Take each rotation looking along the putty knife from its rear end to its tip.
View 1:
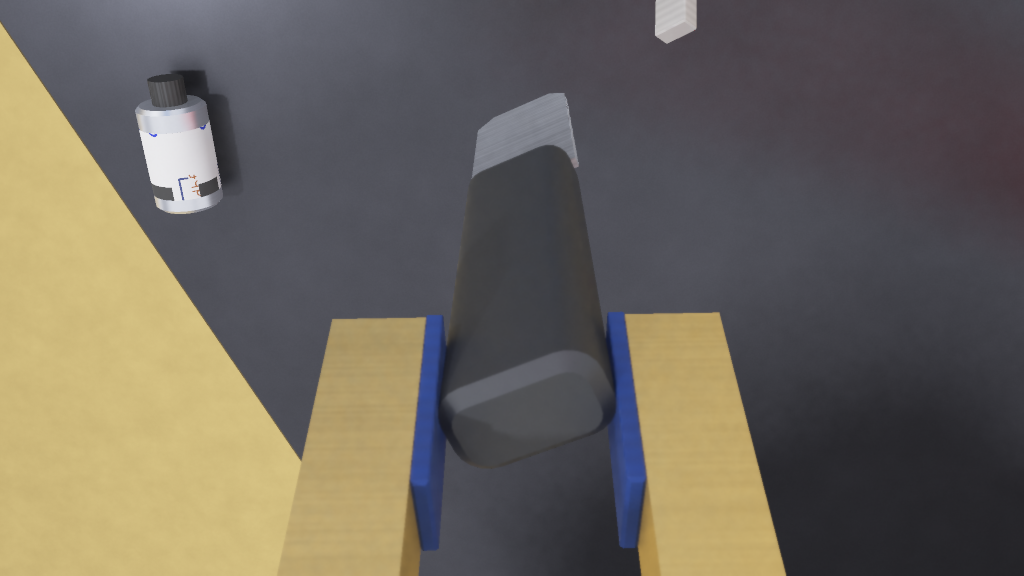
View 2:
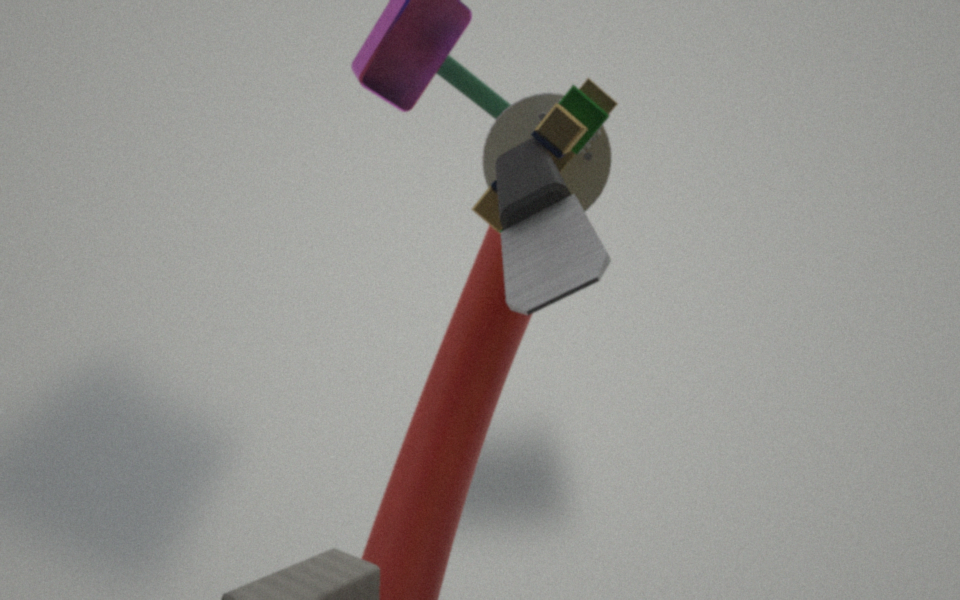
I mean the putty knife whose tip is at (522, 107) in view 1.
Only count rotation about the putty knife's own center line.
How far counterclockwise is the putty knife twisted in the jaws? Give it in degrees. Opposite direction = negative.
+23
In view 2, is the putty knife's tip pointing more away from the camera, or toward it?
Toward
